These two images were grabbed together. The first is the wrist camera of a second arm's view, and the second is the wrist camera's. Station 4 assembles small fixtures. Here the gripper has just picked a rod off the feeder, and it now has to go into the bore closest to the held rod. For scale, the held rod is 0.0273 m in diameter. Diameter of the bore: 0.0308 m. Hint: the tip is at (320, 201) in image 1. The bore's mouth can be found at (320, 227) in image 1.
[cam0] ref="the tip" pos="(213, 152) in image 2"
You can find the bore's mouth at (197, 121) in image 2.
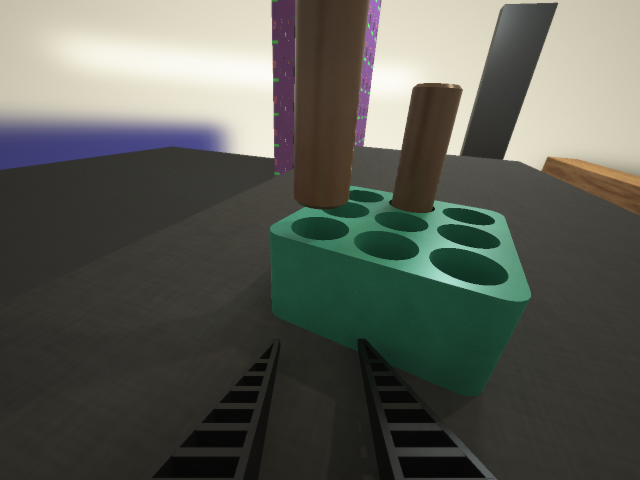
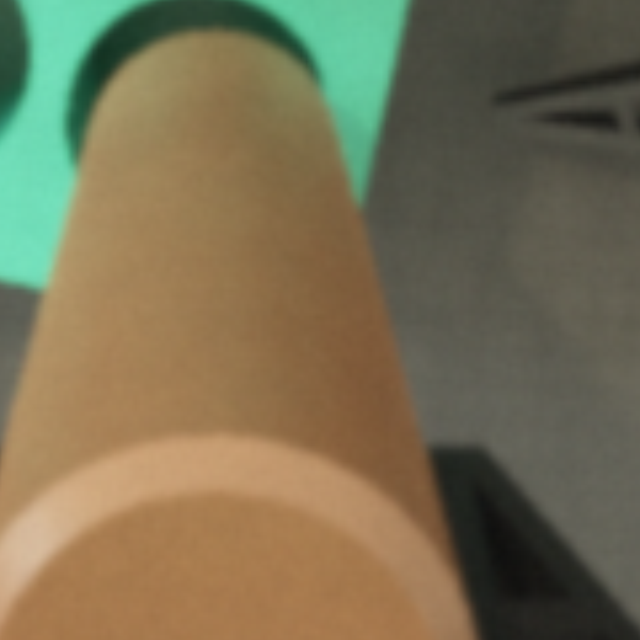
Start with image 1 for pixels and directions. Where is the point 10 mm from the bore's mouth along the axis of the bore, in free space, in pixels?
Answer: (321, 209)
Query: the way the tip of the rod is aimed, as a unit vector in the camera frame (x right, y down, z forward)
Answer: [-0.05, 0.89, 0.45]
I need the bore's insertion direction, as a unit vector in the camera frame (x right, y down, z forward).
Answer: [-0.06, 0.89, 0.45]
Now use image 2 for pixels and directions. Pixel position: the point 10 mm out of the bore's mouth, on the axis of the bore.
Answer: (197, 141)
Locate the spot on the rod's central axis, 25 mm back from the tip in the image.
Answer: (213, 213)
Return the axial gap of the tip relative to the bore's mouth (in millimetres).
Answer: 15
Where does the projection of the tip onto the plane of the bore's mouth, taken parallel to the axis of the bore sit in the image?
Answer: (213, 122)
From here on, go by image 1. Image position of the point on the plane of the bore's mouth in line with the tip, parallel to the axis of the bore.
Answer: (319, 228)
